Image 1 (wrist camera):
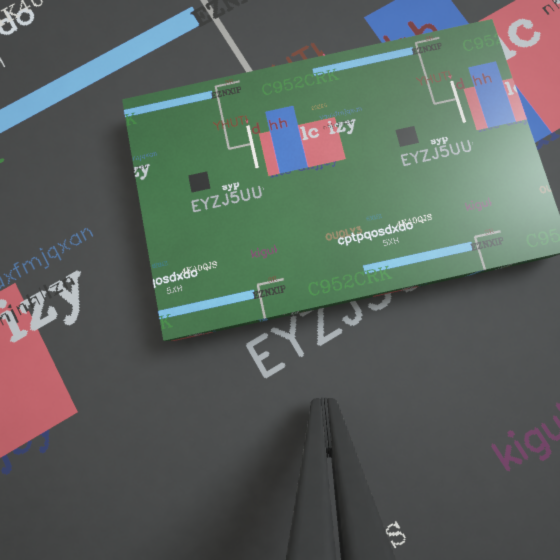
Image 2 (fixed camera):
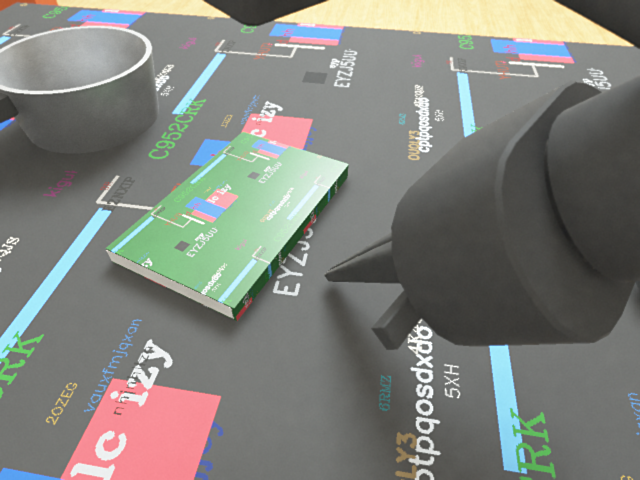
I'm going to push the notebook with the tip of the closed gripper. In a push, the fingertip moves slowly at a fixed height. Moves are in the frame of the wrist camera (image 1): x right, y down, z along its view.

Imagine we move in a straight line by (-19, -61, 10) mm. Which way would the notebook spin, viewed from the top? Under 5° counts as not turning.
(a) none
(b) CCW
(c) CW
c
